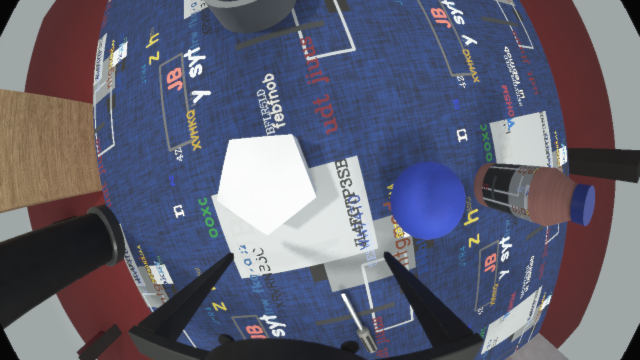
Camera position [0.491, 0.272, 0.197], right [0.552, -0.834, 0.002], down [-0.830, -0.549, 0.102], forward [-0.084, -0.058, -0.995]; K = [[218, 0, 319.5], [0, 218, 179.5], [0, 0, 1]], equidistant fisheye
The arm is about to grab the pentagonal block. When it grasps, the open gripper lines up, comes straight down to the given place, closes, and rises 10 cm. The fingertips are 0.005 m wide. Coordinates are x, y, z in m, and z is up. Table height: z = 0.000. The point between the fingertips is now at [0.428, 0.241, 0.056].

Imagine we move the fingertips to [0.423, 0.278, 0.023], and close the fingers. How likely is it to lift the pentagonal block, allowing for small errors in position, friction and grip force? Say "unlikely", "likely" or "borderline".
unlikely
